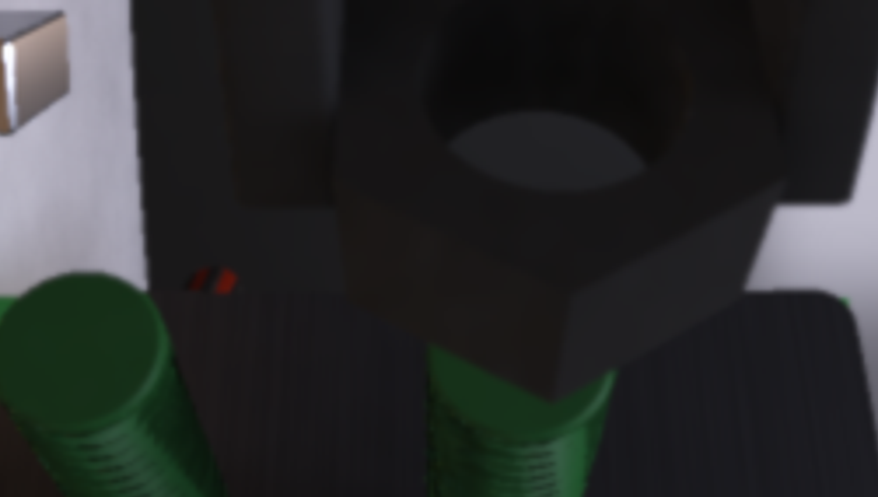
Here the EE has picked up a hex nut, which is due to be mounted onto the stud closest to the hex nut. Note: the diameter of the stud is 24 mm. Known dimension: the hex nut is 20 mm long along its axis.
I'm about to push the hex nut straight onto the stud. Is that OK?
Yes. It's lined up and straight, so slide it straight on.
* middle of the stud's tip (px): (522, 352)
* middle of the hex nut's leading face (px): (541, 206)
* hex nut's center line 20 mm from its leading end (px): (555, 80)
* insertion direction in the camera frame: [0.00, 0.63, 0.78]
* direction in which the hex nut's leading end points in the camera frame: [0.00, 0.63, 0.78]
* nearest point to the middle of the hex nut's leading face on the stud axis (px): (540, 205)
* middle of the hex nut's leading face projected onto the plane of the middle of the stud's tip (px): (522, 354)
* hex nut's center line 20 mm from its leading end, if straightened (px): (556, 80)
